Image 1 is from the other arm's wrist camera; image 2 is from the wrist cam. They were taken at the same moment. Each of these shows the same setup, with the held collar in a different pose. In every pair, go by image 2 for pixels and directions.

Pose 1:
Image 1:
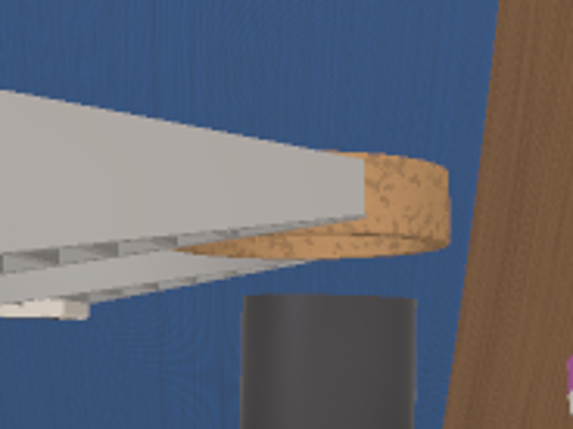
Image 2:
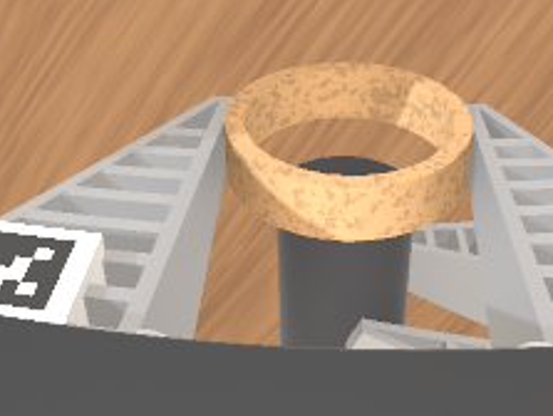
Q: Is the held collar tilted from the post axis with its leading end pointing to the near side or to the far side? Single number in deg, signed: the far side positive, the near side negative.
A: 2

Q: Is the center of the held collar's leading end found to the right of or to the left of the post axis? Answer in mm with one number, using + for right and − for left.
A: 0.2
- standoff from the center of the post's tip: 7.2 mm

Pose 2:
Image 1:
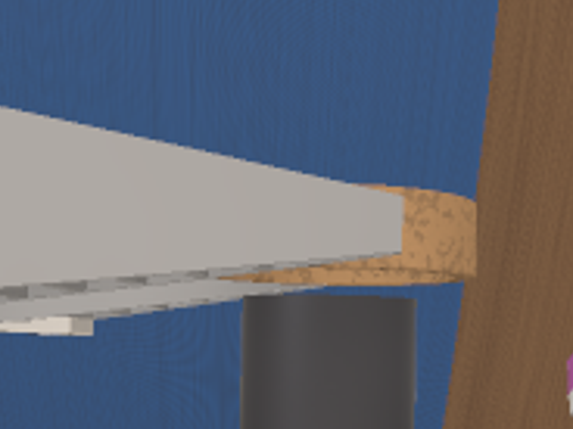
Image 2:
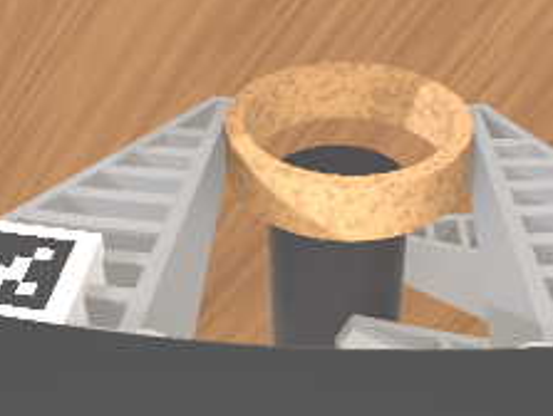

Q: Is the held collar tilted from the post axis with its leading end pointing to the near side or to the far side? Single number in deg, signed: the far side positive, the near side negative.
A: 0

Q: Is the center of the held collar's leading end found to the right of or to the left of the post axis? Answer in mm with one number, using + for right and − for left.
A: 1.4
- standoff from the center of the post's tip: 3.0 mm

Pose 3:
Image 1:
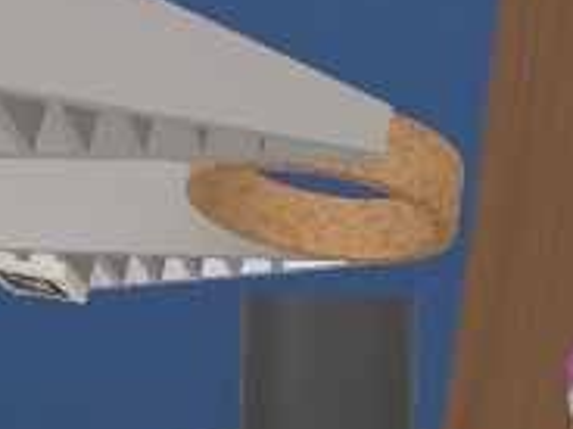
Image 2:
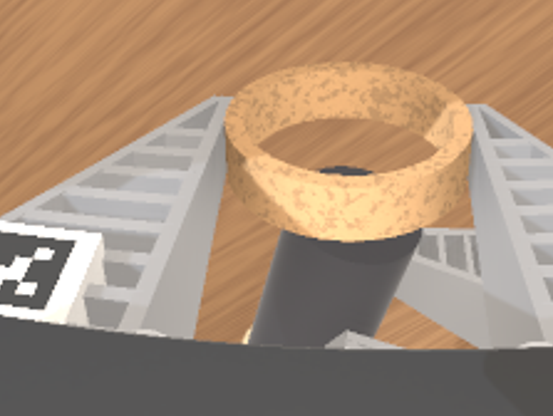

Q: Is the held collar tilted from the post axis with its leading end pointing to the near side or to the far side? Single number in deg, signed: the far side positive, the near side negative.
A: -6

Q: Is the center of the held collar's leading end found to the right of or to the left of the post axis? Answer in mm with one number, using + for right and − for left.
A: -4.3
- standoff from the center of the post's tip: 12.1 mm
